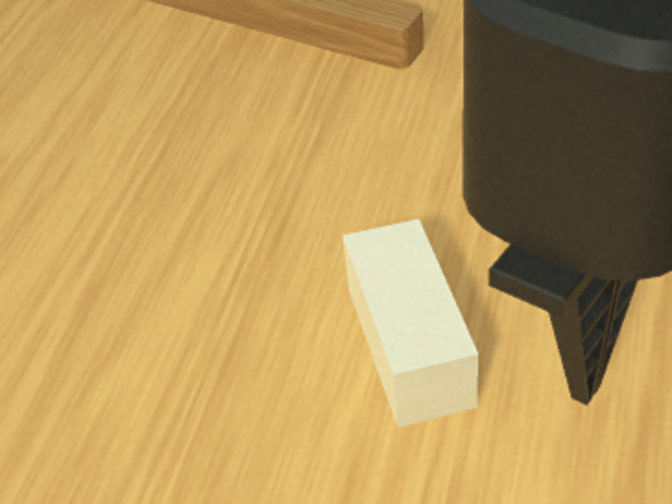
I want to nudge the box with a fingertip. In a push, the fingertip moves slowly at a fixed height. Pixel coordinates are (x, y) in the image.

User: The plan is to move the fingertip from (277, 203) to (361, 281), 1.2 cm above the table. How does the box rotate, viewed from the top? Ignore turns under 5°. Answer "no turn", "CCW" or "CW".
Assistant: no turn
